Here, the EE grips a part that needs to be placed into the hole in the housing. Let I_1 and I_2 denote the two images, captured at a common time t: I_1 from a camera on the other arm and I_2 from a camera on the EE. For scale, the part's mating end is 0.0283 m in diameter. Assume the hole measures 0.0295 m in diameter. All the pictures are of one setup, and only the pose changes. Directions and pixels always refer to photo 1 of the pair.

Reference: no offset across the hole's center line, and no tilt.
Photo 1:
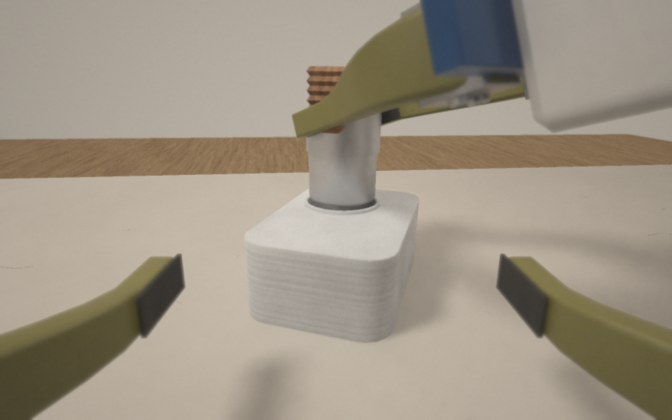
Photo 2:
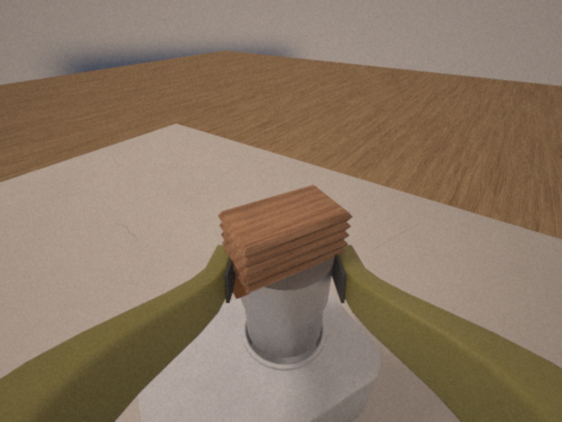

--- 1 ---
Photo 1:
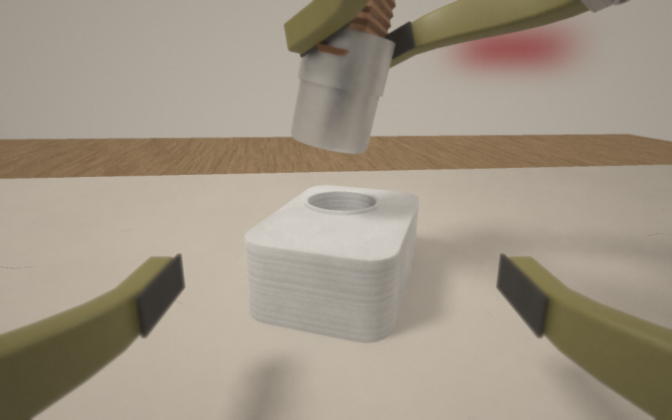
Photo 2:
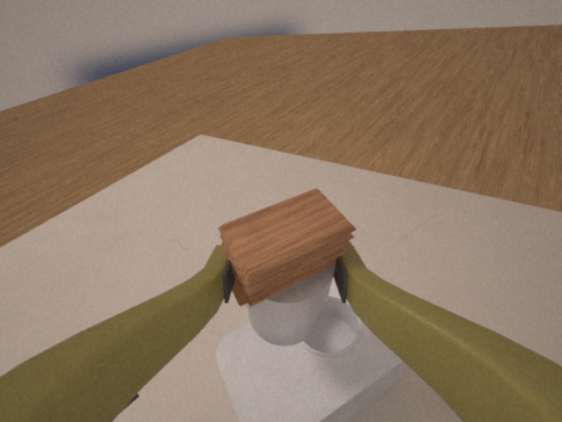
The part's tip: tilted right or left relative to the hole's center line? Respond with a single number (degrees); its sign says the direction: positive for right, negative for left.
-11.2
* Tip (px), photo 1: [328, 143]
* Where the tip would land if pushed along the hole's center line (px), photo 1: [327, 214]
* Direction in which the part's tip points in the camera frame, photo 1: [-0.21, 0.93, 0.31]

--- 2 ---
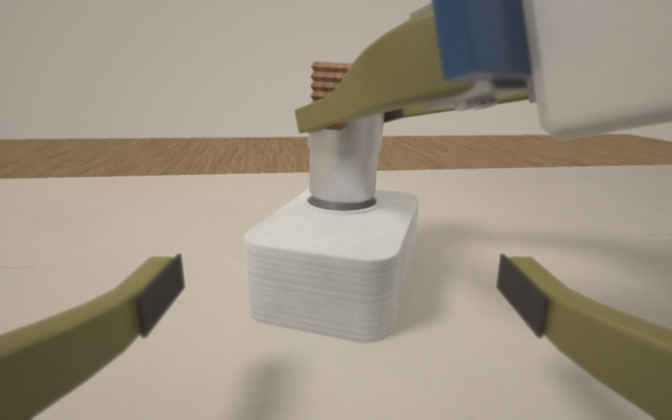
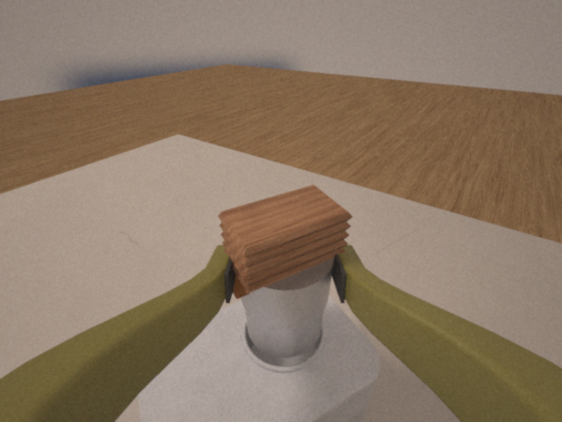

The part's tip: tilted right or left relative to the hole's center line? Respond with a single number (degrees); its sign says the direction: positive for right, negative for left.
-1.8
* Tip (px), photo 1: [342, 193]
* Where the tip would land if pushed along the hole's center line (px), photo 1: [341, 199]
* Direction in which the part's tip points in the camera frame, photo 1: [-0.05, 0.94, 0.33]

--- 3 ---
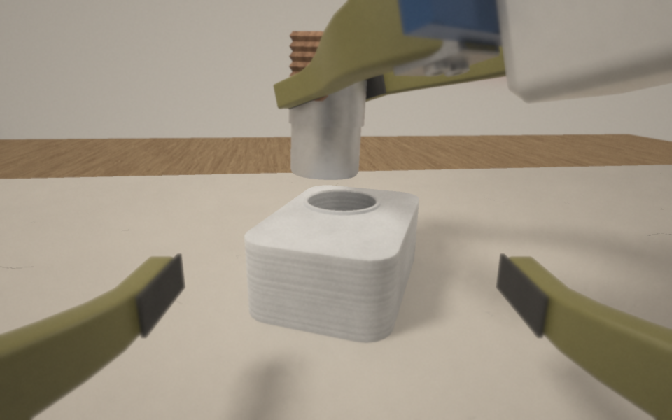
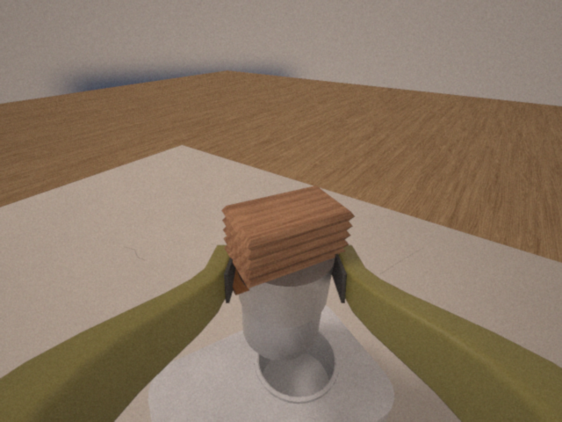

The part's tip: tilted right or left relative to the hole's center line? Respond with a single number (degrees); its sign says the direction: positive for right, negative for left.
-1.8
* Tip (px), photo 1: [324, 172]
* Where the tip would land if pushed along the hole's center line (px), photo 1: [324, 200]
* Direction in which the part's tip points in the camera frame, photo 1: [-0.04, 0.96, 0.29]

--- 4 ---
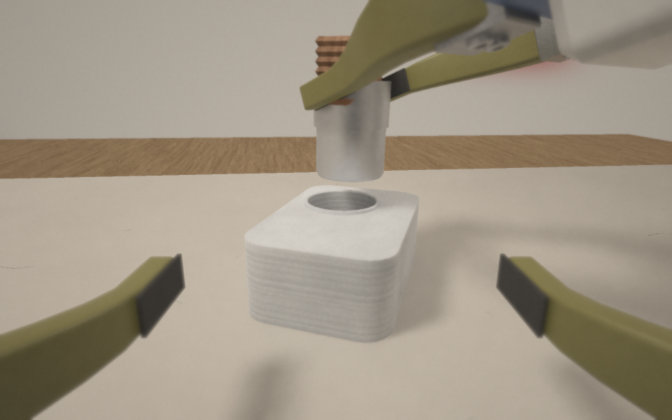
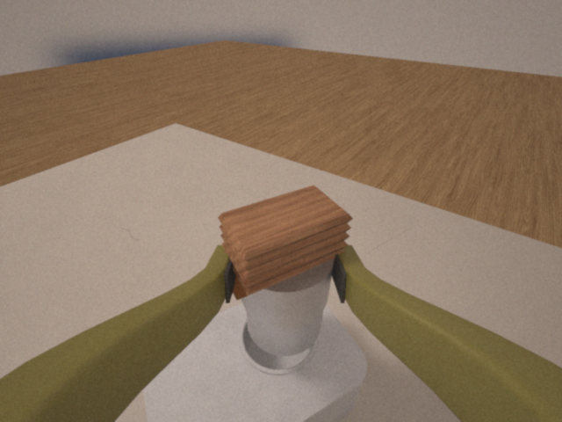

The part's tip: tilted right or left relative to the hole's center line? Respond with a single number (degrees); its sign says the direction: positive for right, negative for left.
0.0
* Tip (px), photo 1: [349, 174]
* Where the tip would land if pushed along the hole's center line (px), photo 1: [349, 199]
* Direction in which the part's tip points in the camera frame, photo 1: [-0.01, 0.95, 0.32]

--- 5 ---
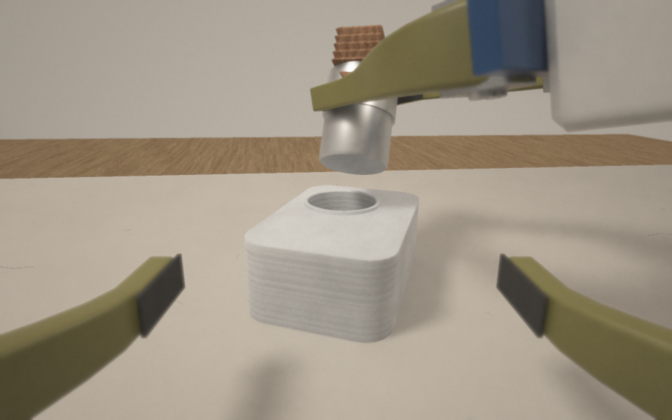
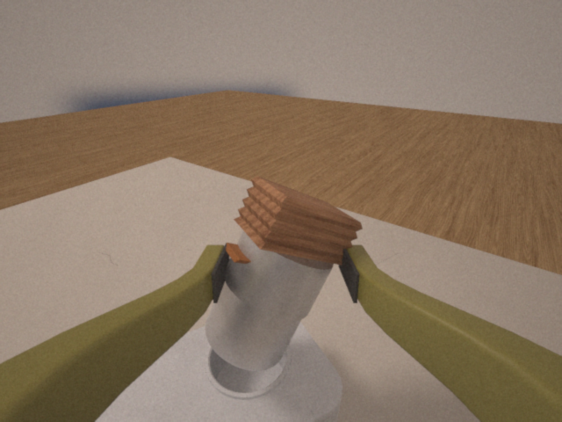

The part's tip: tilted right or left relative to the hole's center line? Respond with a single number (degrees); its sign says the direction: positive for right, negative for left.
-5.5
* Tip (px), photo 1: [352, 165]
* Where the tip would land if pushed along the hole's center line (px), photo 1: [351, 202]
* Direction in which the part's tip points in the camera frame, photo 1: [-0.12, 0.98, -0.18]
